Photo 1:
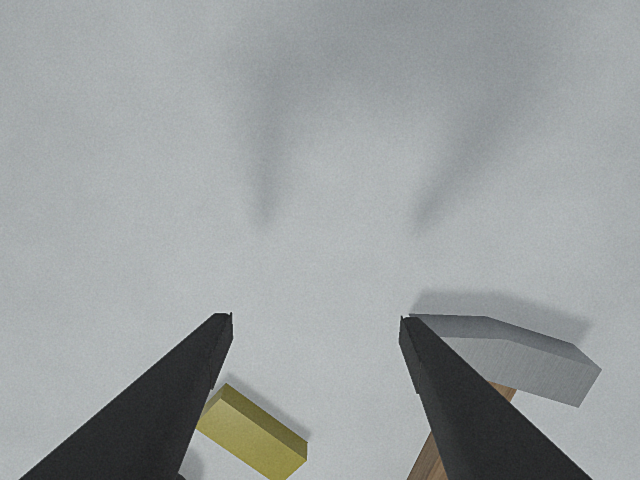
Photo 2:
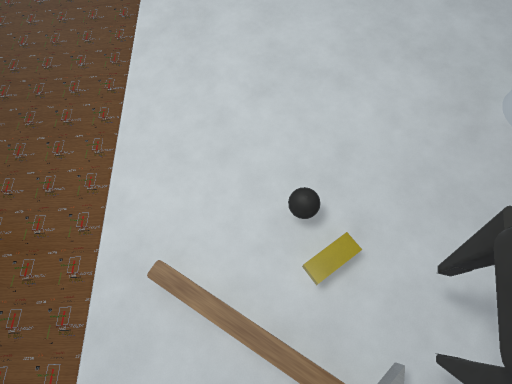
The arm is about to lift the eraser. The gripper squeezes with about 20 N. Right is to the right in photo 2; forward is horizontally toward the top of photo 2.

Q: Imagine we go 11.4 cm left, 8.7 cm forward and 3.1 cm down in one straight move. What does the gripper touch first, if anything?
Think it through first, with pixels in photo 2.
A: Path of the gripper's tip: (443, 313) to (295, 224)
Height above the table: 4.8 cm to 1.7 cm
After 11.9 cm, a finger hits the ball at (319, 206).
Answer: The ball
